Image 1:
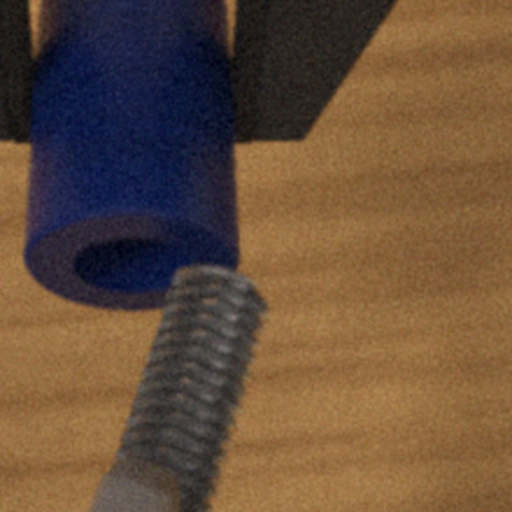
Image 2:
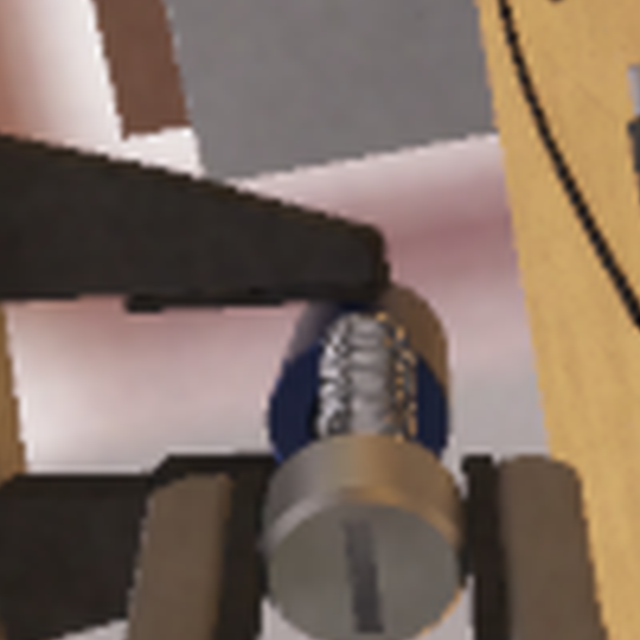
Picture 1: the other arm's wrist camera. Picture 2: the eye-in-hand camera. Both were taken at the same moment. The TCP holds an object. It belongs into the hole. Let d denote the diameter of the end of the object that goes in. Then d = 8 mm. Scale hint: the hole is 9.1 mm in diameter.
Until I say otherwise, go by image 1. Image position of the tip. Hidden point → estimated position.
[223, 289]
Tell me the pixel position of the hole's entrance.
[131, 266]
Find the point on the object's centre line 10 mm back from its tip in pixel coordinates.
[186, 409]
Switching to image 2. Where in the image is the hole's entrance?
[358, 423]
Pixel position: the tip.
[366, 349]
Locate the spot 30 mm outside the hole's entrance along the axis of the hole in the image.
[339, 543]
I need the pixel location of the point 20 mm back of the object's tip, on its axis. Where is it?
[364, 485]
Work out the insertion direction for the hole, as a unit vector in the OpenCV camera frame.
[-0.01, -0.23, 0.97]
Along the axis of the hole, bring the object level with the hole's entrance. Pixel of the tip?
[367, 346]
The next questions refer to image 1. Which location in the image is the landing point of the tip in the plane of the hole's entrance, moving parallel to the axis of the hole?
[222, 275]
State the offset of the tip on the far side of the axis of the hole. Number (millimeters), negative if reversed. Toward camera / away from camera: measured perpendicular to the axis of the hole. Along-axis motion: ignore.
+2
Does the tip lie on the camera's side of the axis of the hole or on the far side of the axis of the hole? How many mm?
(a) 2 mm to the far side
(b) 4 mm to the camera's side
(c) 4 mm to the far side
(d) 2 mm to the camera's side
a
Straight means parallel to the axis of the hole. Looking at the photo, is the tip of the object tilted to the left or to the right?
To the right.
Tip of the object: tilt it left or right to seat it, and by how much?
Left by 17°
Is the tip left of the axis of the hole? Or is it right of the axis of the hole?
Right
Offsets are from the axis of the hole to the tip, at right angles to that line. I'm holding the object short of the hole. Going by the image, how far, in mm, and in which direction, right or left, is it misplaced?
7 mm, right
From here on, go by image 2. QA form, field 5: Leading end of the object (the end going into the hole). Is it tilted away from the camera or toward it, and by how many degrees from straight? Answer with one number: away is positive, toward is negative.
-17°
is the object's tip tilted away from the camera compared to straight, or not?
no
